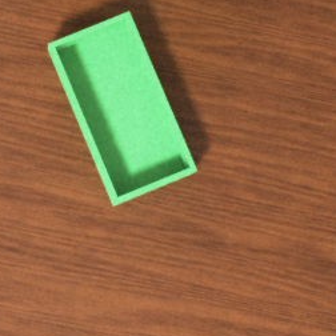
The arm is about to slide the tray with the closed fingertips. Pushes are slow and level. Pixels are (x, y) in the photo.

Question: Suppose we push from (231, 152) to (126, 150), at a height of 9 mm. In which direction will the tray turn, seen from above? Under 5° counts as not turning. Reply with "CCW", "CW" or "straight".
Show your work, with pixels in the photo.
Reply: In the photo, it goes mostly left.
The center of mass is at (120, 109).
The push's line passes below the center of mass.
Pushing left, below the center of mass, turns it clockwise.
Answer: CW
